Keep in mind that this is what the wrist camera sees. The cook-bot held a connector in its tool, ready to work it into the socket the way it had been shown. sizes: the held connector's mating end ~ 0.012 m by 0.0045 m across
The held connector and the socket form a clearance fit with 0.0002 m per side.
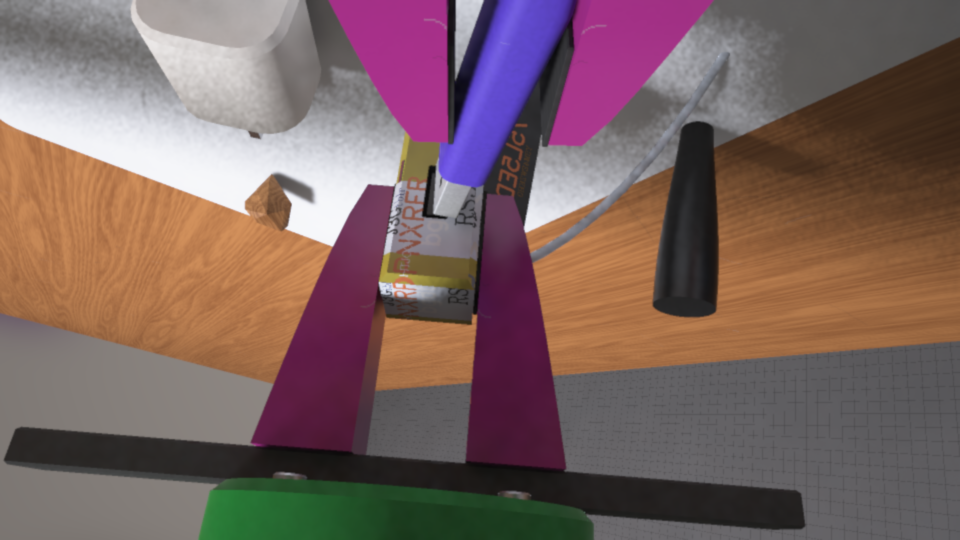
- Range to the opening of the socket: 11.5 cm
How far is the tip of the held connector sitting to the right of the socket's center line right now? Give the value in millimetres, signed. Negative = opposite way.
1.6
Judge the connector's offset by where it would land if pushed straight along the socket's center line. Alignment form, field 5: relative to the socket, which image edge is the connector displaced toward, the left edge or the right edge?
Right edge
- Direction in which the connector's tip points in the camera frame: [-0.29, 0.45, 0.85]
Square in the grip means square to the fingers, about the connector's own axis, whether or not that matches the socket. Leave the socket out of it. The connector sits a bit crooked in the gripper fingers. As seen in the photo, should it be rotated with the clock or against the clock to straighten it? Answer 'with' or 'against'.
against
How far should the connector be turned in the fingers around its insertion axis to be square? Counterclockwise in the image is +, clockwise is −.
2°
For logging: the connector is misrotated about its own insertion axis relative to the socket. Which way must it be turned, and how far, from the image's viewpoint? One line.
clockwise 3 degrees
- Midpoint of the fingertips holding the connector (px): (497, 110)
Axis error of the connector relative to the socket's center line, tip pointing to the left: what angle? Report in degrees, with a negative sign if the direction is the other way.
14
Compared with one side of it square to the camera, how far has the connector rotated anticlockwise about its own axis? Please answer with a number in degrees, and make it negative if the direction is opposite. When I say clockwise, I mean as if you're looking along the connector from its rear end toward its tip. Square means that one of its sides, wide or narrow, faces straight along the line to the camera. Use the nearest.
16
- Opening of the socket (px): (437, 191)
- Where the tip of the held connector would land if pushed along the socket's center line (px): (446, 192)
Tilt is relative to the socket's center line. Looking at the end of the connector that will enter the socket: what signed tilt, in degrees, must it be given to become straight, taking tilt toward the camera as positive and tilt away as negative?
2°
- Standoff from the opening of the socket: 0.8 mm
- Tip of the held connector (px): (446, 189)
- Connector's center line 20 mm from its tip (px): (476, 119)
